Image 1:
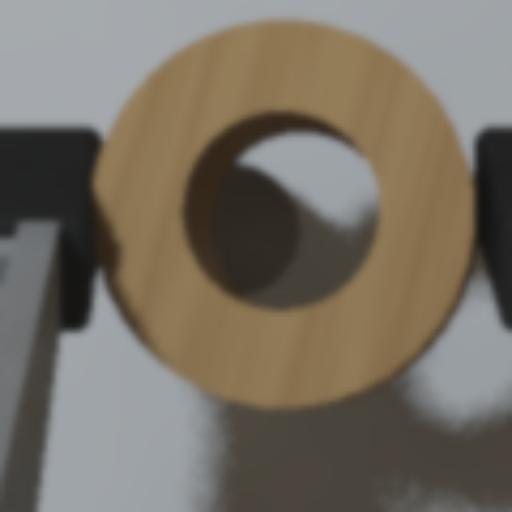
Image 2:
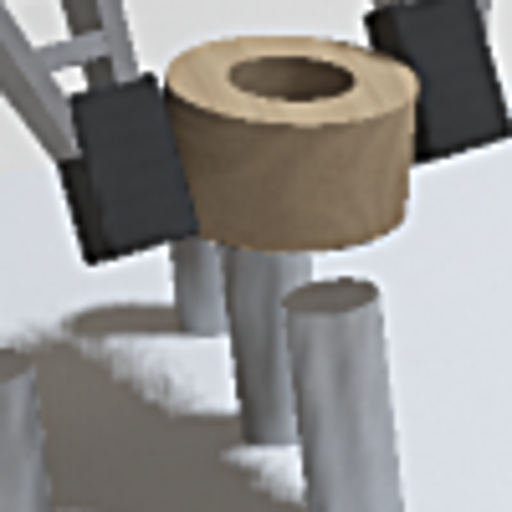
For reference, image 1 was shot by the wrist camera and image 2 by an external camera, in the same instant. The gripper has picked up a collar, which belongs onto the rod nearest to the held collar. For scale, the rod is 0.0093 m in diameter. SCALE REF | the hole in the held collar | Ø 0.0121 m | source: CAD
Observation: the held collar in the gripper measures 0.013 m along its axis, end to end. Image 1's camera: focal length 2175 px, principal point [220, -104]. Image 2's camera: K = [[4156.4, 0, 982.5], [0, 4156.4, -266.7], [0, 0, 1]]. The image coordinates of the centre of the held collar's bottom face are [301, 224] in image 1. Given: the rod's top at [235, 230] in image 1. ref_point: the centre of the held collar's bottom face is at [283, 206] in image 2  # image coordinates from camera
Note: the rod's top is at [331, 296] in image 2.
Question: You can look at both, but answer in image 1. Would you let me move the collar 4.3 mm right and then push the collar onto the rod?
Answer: Not yet. That move goes the wrong way. Swing the collar's back end 7.7° right and 6.3° down in the image, pivoting on its leading end. Shift the collar 4.3 mm left. Then push it straight on.
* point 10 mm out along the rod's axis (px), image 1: [236, 236]
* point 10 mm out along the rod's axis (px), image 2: [320, 199]
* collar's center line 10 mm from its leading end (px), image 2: [289, 107]
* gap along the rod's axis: 10.8 mm
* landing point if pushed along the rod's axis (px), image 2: [295, 311]
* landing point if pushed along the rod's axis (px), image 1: [295, 218]

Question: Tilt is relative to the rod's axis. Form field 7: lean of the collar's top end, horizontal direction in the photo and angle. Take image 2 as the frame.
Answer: Right, 9.7°

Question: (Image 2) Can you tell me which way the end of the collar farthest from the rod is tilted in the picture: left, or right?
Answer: Right

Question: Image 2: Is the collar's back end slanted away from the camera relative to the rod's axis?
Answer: no
